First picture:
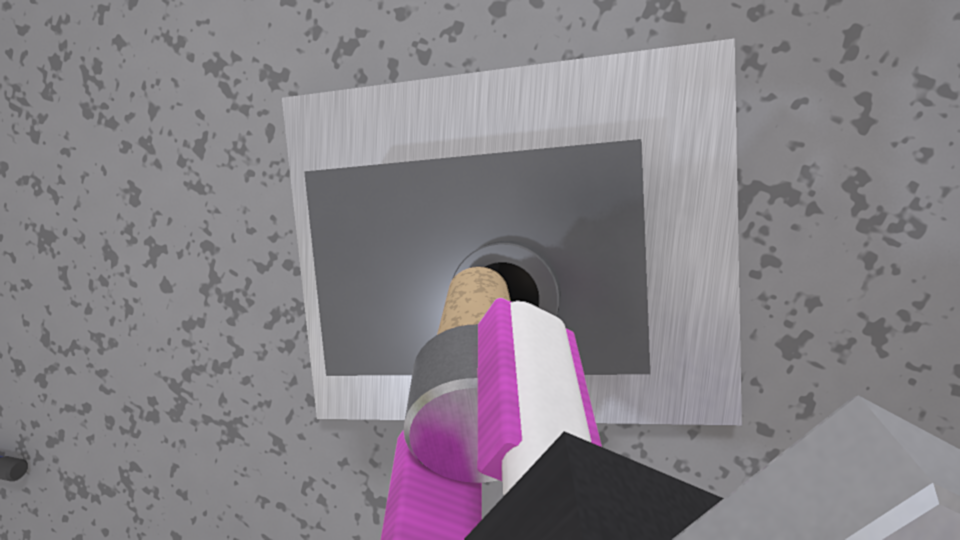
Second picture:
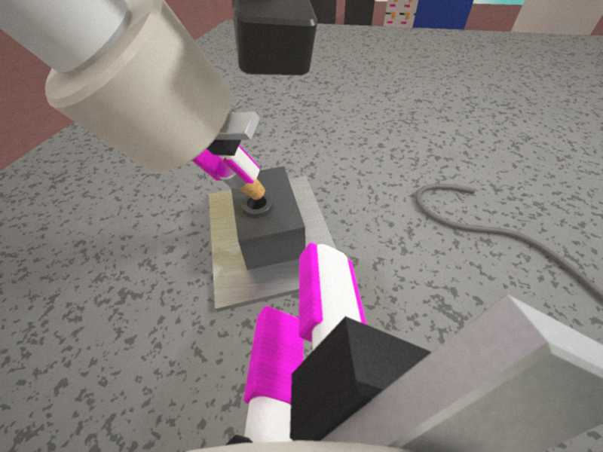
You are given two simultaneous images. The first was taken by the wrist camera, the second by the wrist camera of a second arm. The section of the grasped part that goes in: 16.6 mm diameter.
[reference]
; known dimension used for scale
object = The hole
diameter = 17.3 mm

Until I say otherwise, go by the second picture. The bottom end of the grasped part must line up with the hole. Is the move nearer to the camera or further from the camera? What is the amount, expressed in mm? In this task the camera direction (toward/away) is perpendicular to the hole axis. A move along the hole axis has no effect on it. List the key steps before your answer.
The second picture: tip at (258, 192), hole at (256, 202)
The first picture: tip at (477, 292), hole at (502, 298)
Let g be the gap along the axis, d the offset away from the second picture's camera, and s the offset to the right in the second picture
s ≈ 2.6 mm
In the second picture it looks 7.8 mm out along the axis: 0.73 g + 0.68 d = 7.8
In the first picture it looks -4.9 mm across the axis (right is positive): -0.69 d - 0.72 s = -4.9
Solving: g = 6.6 mm, d = 4.4 mm
Answer: Nearer, 4.4 mm

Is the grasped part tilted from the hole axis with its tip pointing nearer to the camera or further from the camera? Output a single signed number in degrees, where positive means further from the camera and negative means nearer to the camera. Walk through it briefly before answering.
Tip at (258, 192)
10 mm back along its center line: (251, 186)
If it were straight, that would be at (256, 183)
The difference has a component of 1.3 px nearer to the camera
At about 0.79 px/mm, that's 1.3 / 0.79 = 1.6 mm
Its rear end leans asin(1.6 / 10) = 9° that way, so its tip points further from the camera
Answer: 9

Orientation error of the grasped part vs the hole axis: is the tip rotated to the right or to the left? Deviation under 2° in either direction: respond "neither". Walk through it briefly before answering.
Tip at (258, 192)
10 mm back along its center line: (251, 186)
If it were straight, that would be at (256, 183)
The difference has a component of 5.0 px to the left
At about 1.22 px/mm, that's 5.0 / 1.22 = 4.1 mm
Its rear end leans asin(4.1 / 10) = 24° that way, so its tip points to the right
Answer: Right

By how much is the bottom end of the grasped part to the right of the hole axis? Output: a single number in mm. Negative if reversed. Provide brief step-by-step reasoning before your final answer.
Tip at (258, 192), hole at (256, 202)
Gap along the axis ≈ 6.6 mm
Pushed straight in, it lands at (259, 198)
Its miss has a component of 3.1 px to the right
Scale that way ≈ 1.17 px/mm
Offset = 3.1 / 1.17 = 2.6 mm
Answer: 2.6
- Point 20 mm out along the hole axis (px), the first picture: (485, 316)
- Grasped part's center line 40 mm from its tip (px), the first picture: (477, 430)
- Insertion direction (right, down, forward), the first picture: [0.21, -0.12, 0.97]
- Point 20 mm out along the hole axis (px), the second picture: (253, 184)
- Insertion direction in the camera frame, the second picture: [0.03, 0.66, 0.75]
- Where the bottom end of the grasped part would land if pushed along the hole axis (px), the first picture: (483, 287)
